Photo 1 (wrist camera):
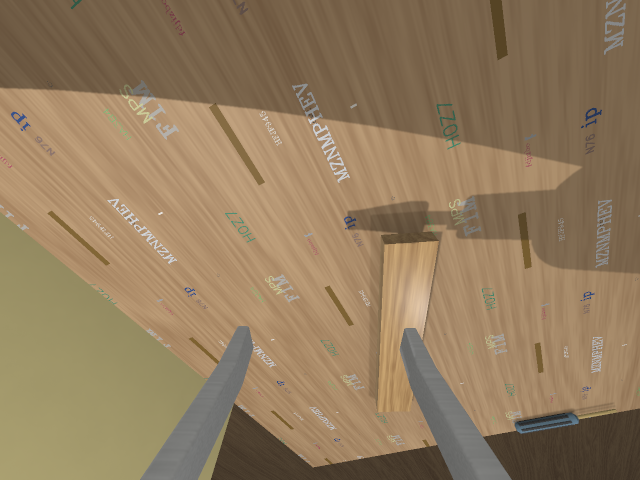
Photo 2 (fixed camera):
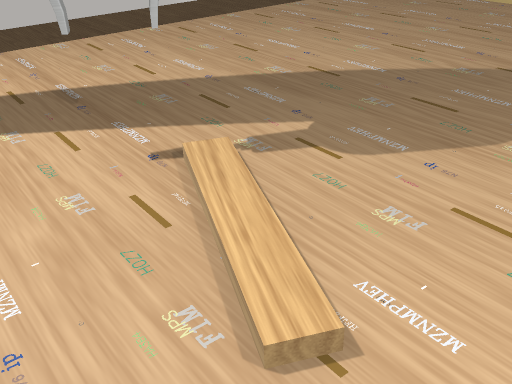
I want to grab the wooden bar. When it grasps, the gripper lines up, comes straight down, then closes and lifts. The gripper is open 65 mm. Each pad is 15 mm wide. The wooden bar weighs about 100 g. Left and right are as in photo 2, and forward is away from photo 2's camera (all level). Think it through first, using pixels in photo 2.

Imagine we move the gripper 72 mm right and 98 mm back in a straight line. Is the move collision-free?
Path of the gripper's tip: (110, 29) to (185, 59)
Height above the table: 116 mm to 116 mm
Nothing is in the way.
Answer: Yes.
